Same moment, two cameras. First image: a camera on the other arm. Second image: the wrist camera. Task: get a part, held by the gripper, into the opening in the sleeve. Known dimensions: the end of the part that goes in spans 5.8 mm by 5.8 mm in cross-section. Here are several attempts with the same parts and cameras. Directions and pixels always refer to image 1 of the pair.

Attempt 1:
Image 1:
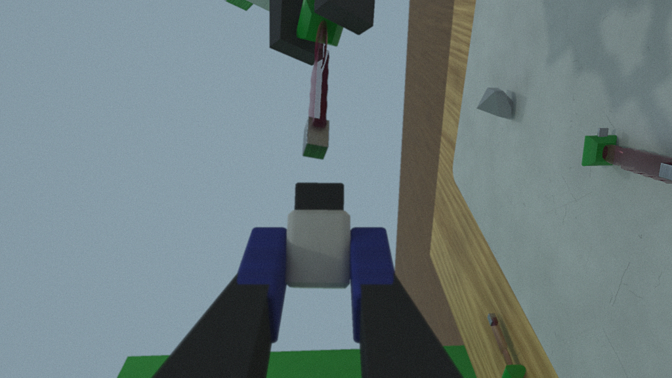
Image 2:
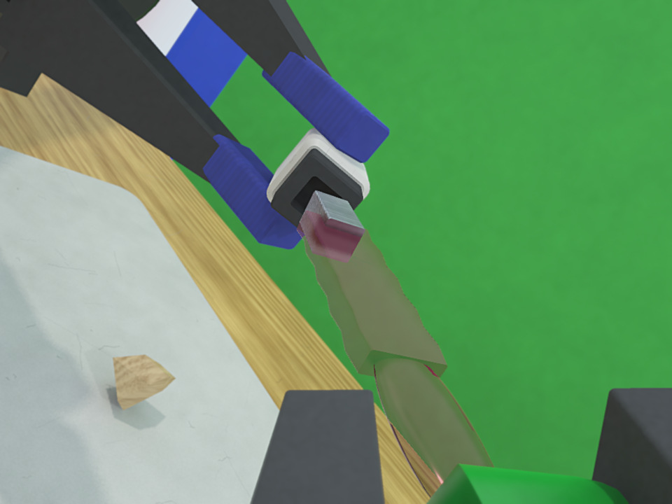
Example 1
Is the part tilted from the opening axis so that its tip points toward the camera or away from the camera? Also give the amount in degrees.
toward, 19.4 degrees
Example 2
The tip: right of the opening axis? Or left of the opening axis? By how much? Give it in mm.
left, 1.6 mm
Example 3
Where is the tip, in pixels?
(315, 151)
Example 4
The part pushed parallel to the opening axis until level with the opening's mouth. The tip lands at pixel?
(314, 188)

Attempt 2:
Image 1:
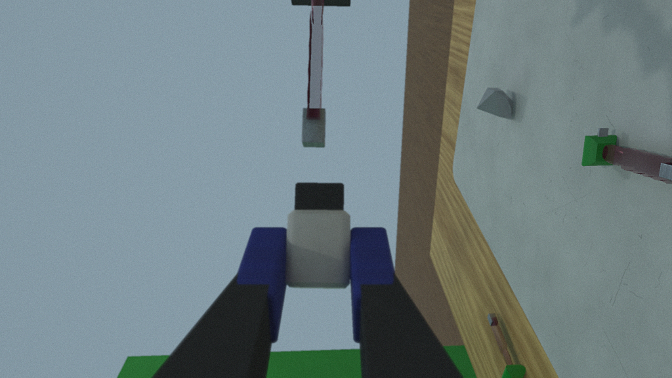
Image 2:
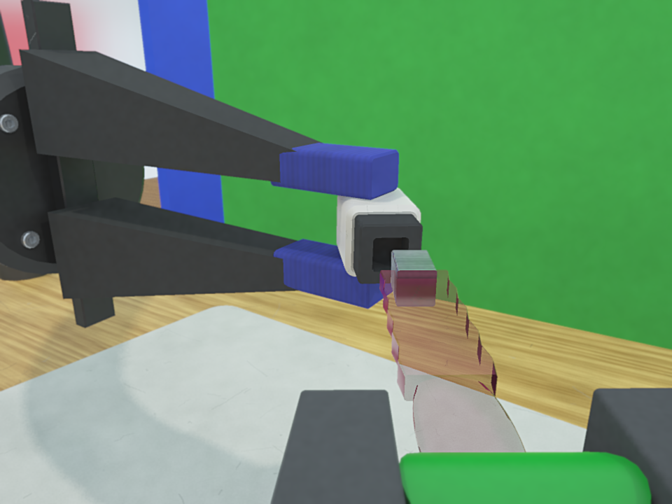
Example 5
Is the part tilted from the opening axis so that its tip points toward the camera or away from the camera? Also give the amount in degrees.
away, 6.0 degrees
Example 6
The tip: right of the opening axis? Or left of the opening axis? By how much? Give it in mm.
left, 2.1 mm
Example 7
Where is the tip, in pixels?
(313, 144)
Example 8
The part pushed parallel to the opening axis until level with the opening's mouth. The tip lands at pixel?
(312, 188)

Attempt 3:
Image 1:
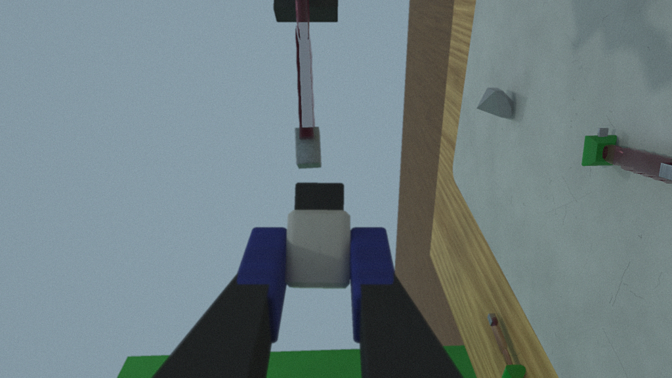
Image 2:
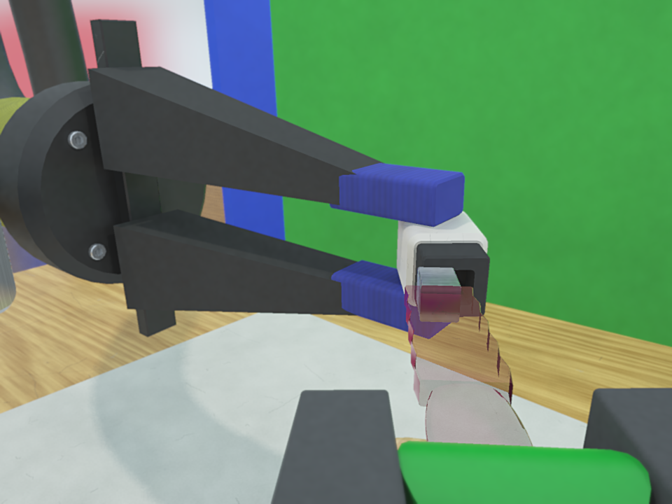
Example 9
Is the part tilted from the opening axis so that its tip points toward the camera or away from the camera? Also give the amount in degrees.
away, 4.3 degrees
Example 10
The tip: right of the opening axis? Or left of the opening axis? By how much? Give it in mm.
left, 3.0 mm
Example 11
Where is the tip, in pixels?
(309, 165)
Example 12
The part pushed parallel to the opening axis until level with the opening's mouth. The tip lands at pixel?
(308, 183)

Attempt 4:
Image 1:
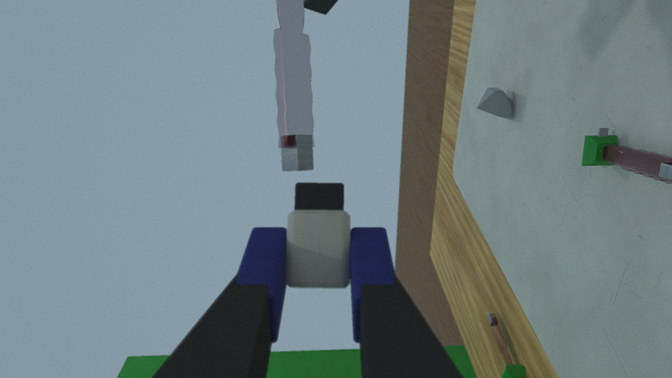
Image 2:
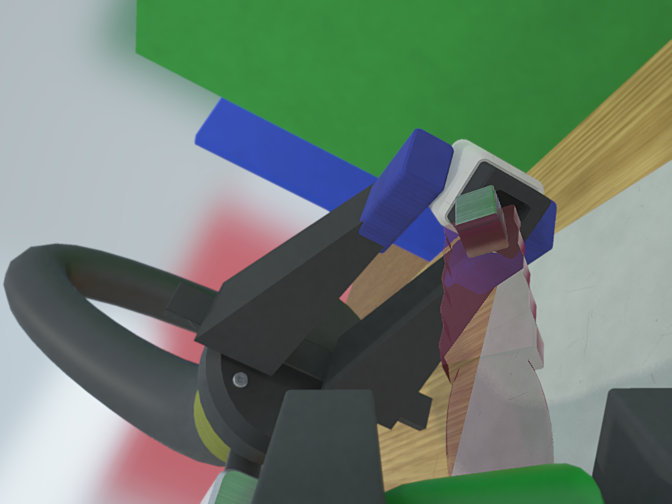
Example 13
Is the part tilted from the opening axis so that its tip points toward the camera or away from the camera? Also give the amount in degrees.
away, 17.5 degrees
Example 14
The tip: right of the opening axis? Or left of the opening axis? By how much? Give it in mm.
left, 5.8 mm
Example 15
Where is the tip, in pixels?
(297, 170)
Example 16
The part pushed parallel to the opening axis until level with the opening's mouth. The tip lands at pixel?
(297, 187)
